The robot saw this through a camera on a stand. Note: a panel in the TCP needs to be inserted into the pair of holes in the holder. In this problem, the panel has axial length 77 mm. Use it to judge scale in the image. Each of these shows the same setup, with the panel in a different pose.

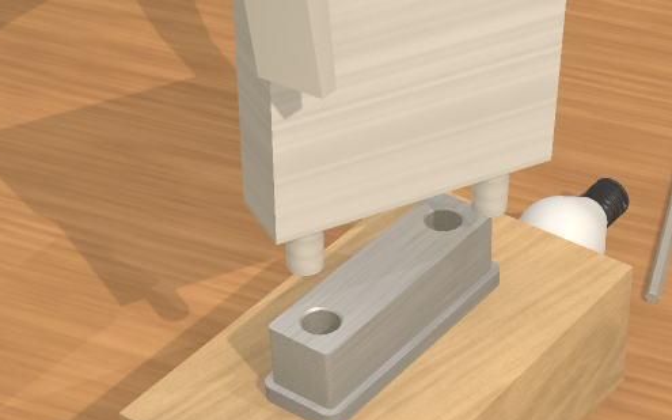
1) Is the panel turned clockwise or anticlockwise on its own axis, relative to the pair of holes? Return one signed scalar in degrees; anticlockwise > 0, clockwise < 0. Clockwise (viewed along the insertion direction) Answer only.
-25
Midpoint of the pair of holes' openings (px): (384, 268)

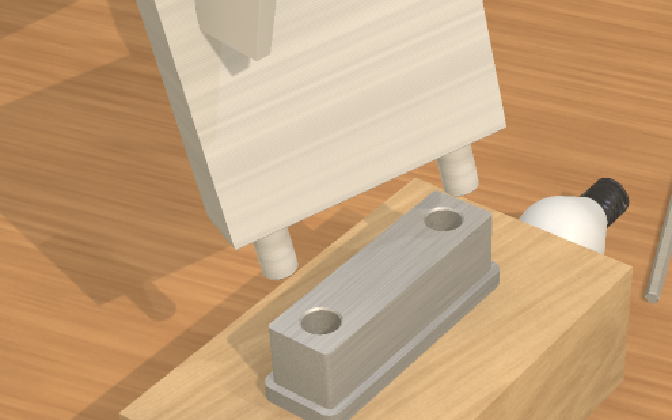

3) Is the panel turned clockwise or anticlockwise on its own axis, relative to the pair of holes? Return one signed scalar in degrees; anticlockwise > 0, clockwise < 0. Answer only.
-27
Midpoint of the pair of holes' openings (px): (384, 268)

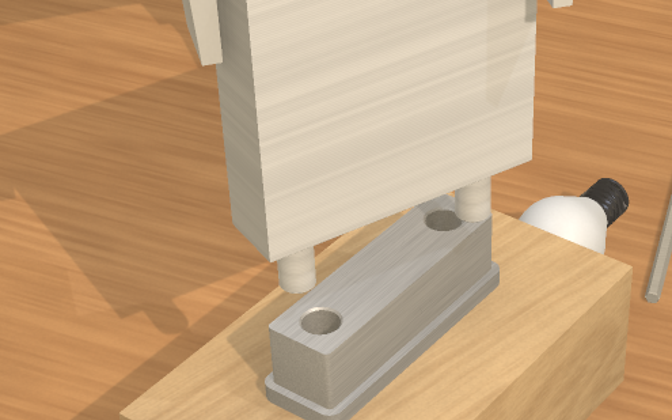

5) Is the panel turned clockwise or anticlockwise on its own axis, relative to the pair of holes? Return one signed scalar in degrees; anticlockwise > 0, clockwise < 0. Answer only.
-21
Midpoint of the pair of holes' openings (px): (384, 268)

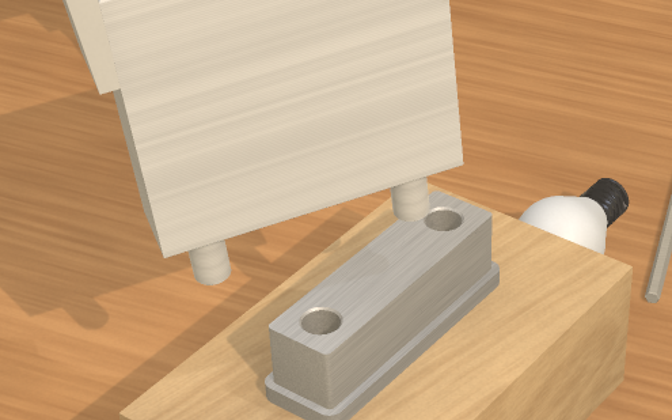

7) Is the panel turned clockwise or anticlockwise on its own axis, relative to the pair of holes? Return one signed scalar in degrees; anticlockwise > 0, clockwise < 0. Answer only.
-33
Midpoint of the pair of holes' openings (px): (384, 268)

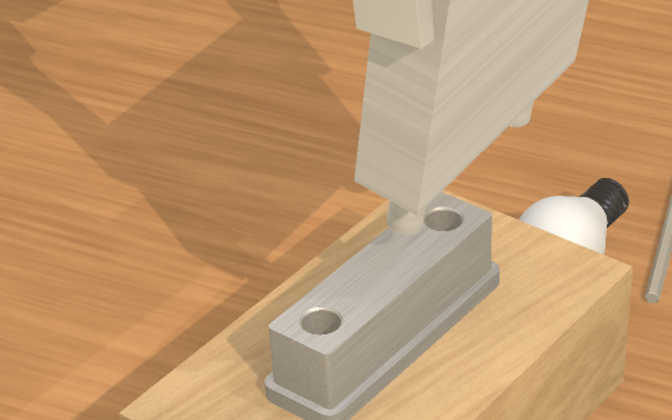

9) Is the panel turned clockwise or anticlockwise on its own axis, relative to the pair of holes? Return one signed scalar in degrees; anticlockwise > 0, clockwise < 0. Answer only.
3
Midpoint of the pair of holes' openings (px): (384, 268)

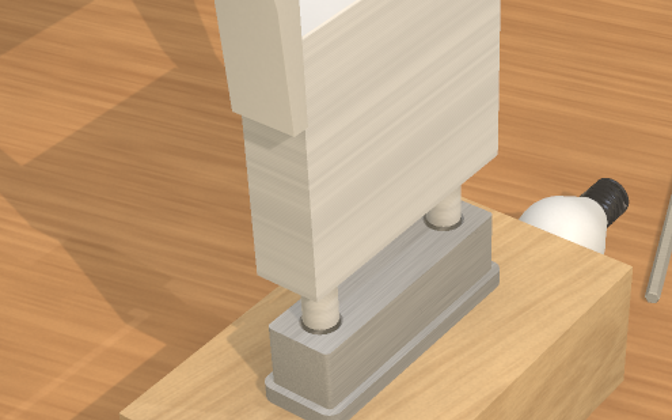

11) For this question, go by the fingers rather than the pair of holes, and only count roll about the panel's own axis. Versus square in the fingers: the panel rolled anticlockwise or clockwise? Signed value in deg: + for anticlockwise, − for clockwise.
0

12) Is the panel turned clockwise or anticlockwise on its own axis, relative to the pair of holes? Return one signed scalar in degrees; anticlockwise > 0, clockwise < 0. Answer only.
0
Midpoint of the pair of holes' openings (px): (384, 268)

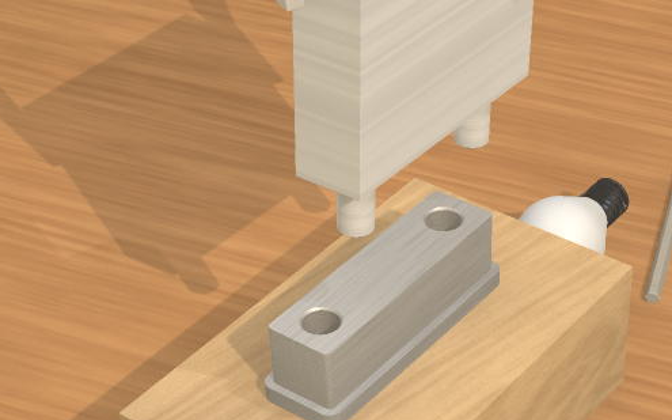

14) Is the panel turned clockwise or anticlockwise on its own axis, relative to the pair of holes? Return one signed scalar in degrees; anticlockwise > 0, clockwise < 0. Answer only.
2
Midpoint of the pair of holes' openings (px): (384, 268)

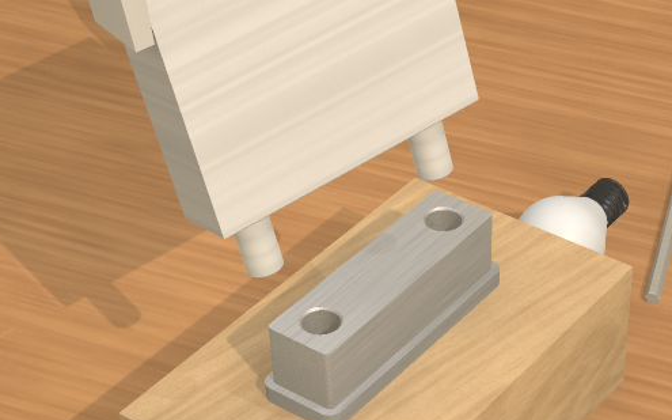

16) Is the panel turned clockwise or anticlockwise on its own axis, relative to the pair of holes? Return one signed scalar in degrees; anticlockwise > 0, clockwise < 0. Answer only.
-16
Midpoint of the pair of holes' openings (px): (384, 268)
